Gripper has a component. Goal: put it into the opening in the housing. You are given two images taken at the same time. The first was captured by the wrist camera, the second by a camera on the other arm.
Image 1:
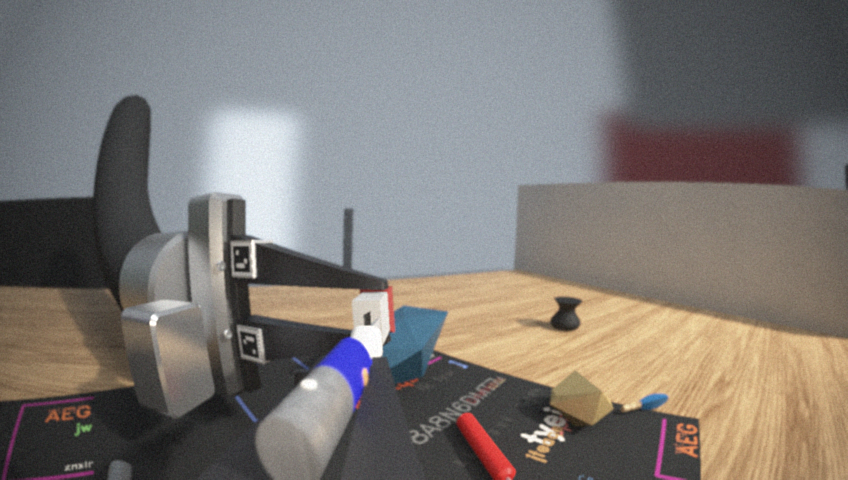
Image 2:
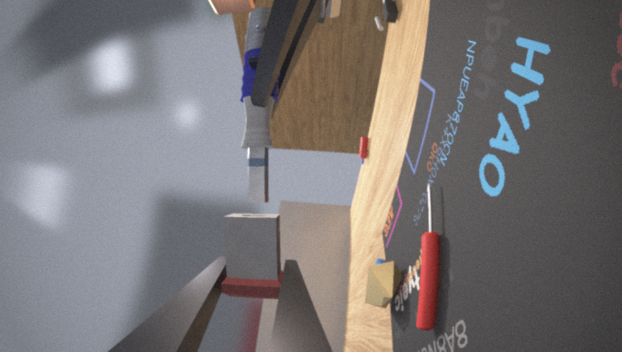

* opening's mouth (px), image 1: (367, 322)
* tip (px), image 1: (377, 327)
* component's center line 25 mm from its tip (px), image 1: (359, 353)
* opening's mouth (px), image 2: (252, 215)
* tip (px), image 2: (257, 202)
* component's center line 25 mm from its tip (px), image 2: (258, 122)
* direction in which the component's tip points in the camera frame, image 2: [0.01, 1.00, -0.04]
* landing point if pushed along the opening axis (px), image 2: (257, 214)
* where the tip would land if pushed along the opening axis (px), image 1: (379, 324)
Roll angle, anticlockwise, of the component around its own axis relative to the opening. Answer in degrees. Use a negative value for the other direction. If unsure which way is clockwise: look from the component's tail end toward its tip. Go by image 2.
-1
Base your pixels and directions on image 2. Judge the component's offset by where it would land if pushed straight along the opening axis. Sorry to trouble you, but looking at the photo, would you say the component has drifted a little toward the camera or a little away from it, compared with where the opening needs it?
away
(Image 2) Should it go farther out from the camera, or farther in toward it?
Farther in toward the camera, 3.6 mm.
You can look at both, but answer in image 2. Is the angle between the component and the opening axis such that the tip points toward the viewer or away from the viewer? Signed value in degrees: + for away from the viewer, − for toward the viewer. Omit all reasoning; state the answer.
1
